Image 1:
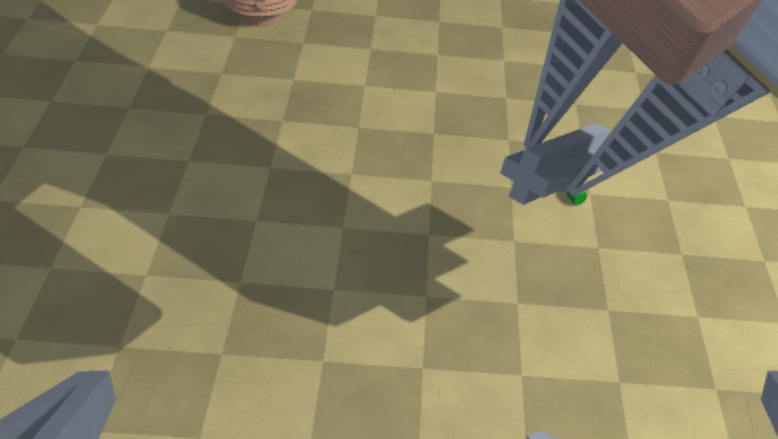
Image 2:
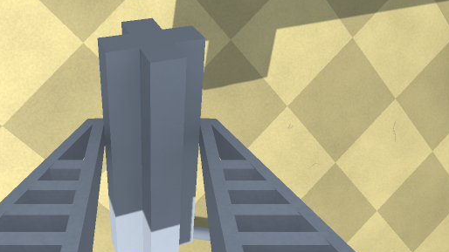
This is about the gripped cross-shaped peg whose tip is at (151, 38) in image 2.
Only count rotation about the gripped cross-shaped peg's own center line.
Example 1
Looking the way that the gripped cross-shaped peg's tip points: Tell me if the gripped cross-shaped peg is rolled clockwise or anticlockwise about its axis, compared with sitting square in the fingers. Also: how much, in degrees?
17.9 deg clockwise

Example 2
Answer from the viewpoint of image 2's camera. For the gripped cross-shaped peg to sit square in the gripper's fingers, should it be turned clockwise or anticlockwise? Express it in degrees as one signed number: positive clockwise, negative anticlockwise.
17.9

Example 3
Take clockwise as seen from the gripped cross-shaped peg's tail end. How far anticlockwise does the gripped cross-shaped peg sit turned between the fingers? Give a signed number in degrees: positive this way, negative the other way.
-17.9
